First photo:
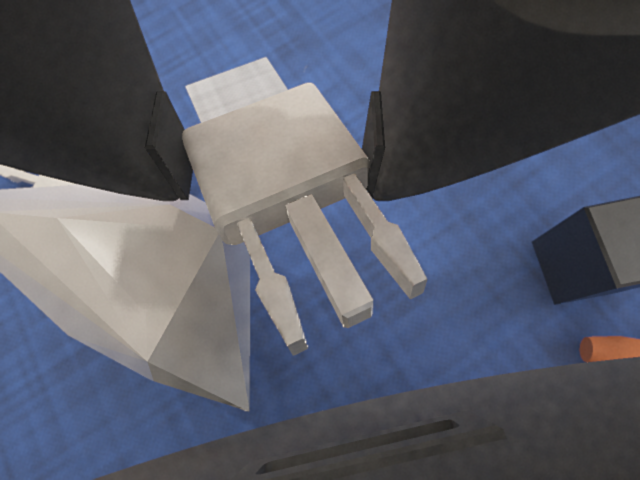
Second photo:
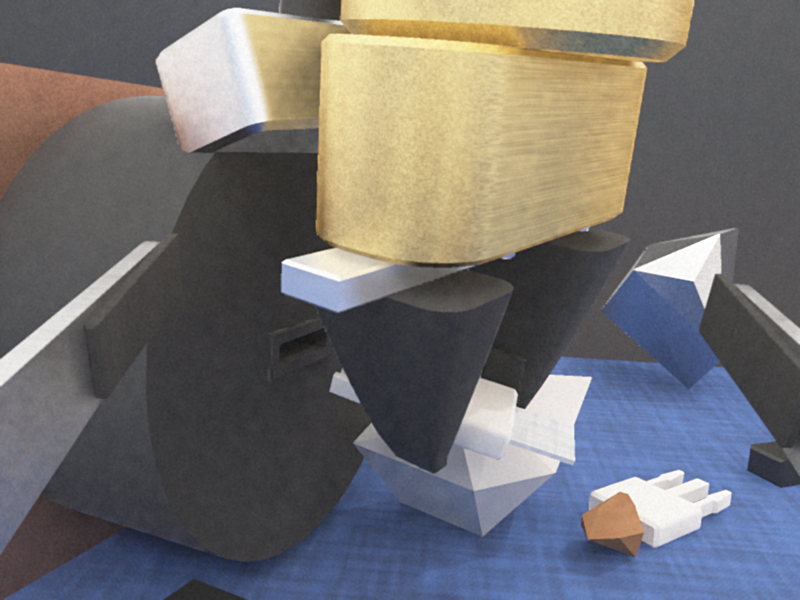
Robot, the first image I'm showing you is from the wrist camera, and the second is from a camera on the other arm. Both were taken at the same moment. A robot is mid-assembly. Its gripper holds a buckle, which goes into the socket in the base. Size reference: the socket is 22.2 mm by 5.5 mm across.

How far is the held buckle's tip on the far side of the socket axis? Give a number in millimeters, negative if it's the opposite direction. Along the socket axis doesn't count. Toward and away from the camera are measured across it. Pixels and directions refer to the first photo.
3
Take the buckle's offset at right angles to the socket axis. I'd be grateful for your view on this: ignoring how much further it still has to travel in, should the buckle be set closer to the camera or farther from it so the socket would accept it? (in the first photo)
closer
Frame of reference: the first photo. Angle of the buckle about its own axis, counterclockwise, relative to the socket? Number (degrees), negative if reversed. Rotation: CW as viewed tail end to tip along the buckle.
4.8
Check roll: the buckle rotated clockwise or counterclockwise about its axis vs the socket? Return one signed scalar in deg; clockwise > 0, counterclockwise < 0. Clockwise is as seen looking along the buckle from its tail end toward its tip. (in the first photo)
-4.8
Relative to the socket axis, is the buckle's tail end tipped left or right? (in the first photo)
left
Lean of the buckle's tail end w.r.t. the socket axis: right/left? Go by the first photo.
left
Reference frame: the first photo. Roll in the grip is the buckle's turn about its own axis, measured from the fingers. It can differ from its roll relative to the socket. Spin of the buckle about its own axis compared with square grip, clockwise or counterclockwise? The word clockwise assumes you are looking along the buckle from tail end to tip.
clockwise
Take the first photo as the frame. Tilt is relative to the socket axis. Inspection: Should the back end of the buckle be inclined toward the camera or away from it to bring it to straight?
The back end should be inclined 13.9° toward the camera.
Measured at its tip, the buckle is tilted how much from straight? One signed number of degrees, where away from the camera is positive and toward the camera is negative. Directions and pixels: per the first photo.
-13.9°
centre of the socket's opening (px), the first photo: (356, 445)
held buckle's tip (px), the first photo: (359, 317)
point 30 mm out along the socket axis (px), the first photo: (299, 200)
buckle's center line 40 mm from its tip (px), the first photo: (255, 125)
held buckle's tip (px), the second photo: (343, 367)
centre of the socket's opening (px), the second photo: (304, 345)
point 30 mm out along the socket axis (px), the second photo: (412, 363)
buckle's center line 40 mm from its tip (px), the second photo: (503, 421)
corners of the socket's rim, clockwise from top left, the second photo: (279, 344), (327, 326), (326, 346), (279, 366)
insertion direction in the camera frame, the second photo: [-0.91, -0.11, 0.39]
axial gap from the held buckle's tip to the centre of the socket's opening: 14 mm
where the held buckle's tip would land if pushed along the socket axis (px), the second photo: (295, 359)
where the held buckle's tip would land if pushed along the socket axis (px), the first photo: (389, 433)
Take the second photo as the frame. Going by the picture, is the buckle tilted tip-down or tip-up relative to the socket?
tip-up
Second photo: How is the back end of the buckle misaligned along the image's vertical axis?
Tilted down
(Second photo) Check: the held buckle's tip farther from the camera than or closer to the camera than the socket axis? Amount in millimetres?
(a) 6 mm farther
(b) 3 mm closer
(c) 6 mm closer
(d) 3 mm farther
b
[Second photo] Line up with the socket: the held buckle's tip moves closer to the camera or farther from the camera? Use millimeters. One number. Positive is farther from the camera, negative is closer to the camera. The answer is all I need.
3
